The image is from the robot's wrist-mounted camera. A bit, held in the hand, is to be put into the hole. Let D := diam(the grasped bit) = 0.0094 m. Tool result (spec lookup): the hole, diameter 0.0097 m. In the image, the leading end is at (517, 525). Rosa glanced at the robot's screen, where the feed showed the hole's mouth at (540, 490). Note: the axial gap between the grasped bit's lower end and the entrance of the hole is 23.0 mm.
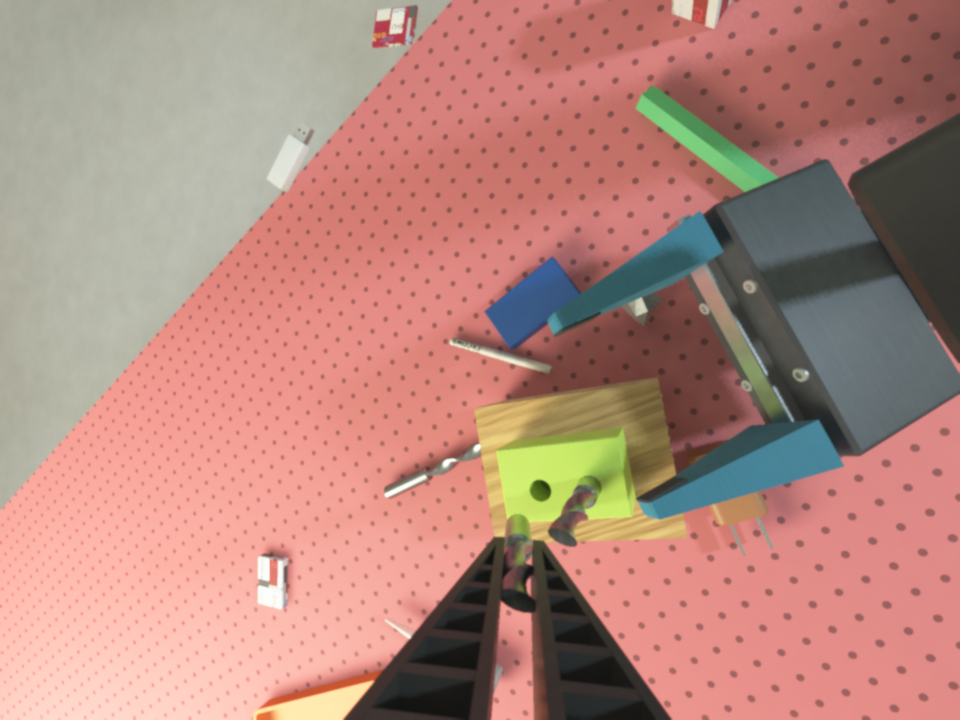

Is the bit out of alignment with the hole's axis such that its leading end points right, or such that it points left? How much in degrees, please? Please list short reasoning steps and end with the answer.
Leading end at (517, 525)
50 mm back along its center line: (517, 563)
If it were straight, that would be at (468, 583)
The difference has a component of 47.0 px right
At about 3.37 px/mm, that's 47.0 / 3.37 = 13.9 mm
Its back end leans asin(13.9 / 50) = 16° that way, so its leading end points left
Answer: left, 16°
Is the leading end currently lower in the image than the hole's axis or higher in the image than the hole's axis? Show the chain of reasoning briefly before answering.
Leading end at (517, 525), hole at (540, 490)
Gap along the axis ≈ 23.0 mm
Pushed straight in, it lands at (532, 508)
Its miss has a component of 18.4 px down in the image
Scale that way ≈ 2.31 px/mm
Offset = 18.4 / 2.31 = 8.0 mm
Answer: lower
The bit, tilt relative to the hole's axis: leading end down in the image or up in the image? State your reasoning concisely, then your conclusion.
Leading end at (517, 525)
50 mm back along its center line: (517, 563)
If it were straight, that would be at (468, 583)
The difference has a component of 24.9 px up in the image
At about 3.52 px/mm, that's 24.9 / 3.52 = 7.1 mm
Its back end leans asin(7.1 / 50) = 8° that way, so its leading end points down in the image
Answer: down
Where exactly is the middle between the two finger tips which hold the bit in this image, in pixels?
(517, 559)
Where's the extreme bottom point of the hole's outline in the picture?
(540, 501)
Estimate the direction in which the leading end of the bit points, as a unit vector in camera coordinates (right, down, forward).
[0.08, 0.14, 0.99]
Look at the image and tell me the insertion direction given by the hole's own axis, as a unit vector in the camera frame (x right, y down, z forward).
[0.36, 0.00, 0.93]
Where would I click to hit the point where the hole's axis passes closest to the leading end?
(526, 506)
